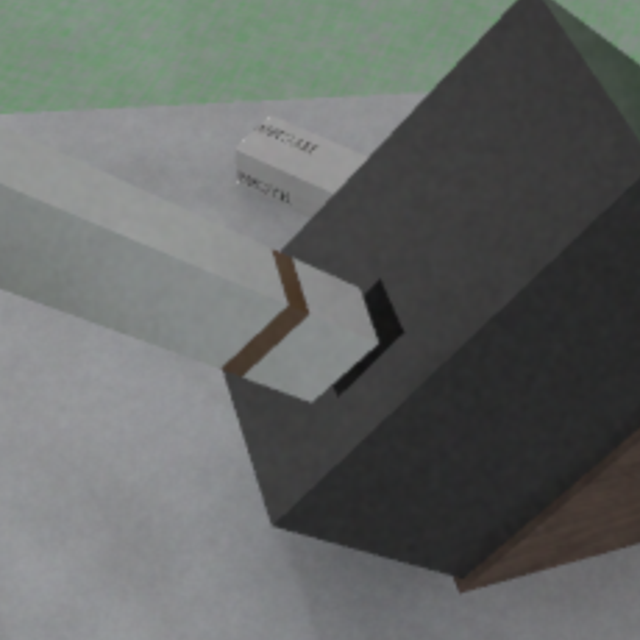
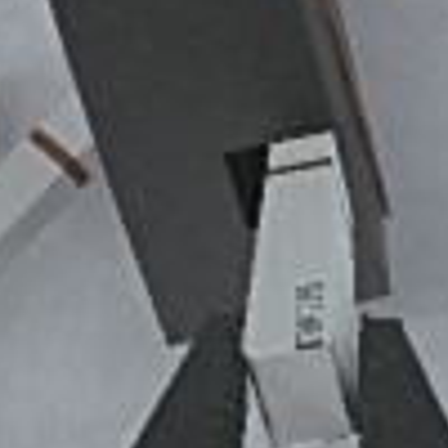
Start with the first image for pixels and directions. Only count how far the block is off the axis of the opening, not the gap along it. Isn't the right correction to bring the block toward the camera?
No

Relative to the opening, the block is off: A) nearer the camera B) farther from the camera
A

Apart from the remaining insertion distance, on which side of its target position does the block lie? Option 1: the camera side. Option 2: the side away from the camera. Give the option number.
1

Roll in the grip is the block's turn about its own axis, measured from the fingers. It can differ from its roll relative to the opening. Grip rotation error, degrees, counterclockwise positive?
+14°

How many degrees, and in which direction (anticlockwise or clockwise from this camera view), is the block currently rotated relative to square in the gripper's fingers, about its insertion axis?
14°, anticlockwise

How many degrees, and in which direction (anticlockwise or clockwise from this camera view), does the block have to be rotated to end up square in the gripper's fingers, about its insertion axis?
14°, clockwise

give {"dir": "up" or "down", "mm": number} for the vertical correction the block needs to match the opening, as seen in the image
{"dir": "up", "mm": 2.5}
